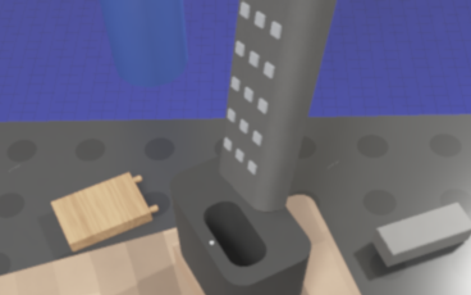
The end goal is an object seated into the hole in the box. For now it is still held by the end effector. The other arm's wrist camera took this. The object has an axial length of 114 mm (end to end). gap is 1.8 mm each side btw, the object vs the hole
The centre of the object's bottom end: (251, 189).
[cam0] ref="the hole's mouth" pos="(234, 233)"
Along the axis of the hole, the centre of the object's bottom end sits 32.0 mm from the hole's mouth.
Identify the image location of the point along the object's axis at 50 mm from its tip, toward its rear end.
(273, 67)

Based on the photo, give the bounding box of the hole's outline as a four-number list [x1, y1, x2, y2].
[203, 201, 266, 266]

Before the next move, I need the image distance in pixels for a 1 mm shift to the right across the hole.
1.9

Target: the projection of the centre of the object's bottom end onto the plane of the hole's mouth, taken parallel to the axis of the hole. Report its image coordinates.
(249, 235)

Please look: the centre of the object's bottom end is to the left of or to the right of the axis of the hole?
Right

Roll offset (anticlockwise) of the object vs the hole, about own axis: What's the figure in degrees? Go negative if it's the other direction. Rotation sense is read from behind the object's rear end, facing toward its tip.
1

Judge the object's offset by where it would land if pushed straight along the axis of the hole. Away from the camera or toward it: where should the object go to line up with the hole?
Away from it

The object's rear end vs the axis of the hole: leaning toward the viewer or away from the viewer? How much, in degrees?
Away, 17 deg

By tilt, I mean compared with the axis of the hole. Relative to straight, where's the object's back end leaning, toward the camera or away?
It's leaning away from the camera.

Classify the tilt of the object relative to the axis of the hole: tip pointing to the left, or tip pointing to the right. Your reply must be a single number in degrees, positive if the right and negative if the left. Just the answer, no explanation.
-8

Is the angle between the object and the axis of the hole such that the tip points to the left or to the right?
Left

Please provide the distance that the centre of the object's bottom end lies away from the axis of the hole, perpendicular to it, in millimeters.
8.4 mm
